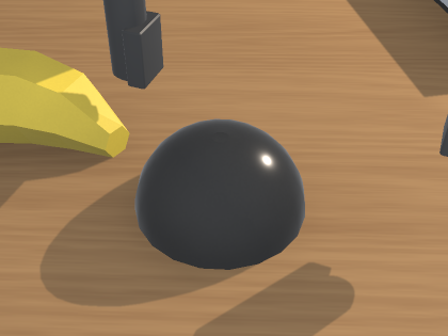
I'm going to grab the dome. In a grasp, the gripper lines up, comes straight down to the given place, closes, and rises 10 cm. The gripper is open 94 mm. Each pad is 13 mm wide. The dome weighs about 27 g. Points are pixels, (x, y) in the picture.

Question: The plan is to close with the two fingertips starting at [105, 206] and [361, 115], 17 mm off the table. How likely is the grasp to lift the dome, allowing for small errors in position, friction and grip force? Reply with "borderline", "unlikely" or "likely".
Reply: borderline
